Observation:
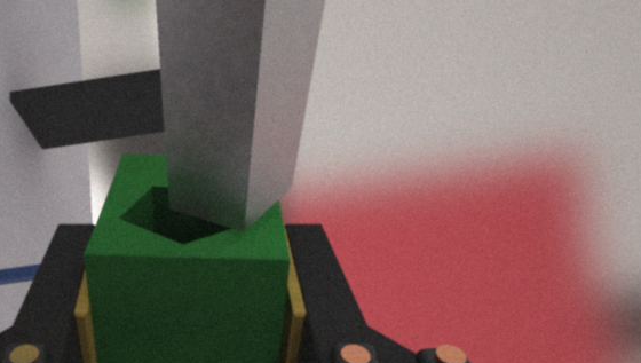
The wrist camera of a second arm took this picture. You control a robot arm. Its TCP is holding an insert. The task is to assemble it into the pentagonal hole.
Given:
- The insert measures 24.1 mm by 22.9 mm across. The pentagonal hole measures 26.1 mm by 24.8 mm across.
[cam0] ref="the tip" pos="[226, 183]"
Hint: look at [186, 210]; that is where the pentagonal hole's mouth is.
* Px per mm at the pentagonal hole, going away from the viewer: 2.3
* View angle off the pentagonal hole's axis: 63°
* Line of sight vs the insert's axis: 45°
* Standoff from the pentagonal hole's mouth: 6 mm
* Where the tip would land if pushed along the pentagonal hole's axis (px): [225, 210]
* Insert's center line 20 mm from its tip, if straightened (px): [230, 77]

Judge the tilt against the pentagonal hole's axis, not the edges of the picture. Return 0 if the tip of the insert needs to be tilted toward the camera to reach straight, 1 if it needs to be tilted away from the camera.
0

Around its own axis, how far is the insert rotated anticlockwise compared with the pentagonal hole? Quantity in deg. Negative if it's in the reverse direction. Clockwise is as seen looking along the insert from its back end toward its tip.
15

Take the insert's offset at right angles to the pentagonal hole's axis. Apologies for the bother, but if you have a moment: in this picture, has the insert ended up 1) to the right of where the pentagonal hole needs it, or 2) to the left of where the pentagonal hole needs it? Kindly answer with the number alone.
1

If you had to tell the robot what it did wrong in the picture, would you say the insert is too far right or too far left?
I'd say it's too far right.
